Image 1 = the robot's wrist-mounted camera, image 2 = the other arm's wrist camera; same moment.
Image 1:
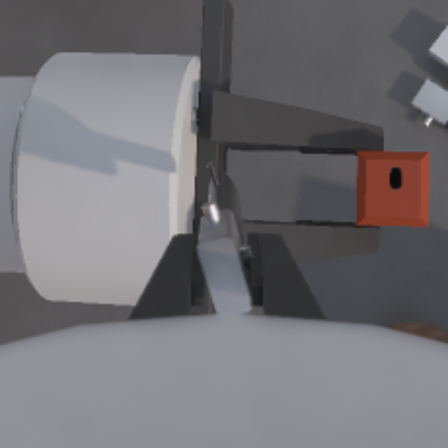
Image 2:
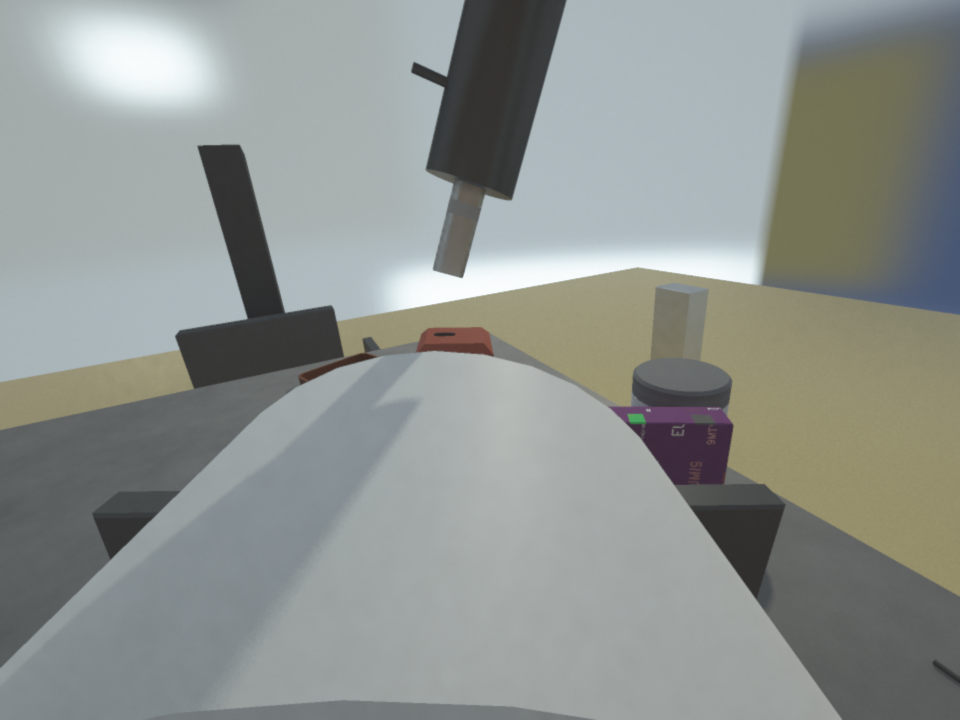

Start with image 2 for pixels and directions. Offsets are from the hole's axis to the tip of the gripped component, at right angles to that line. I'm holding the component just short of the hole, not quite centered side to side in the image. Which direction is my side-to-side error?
Rightward.
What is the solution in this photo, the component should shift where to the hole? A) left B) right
A
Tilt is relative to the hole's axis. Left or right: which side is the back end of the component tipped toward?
Right
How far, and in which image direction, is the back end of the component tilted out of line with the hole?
16° to the right
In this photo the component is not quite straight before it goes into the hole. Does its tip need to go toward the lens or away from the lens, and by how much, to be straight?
Away from the lens, 8°
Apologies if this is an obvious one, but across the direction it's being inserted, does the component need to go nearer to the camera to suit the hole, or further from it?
further
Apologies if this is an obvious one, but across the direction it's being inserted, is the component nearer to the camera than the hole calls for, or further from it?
nearer
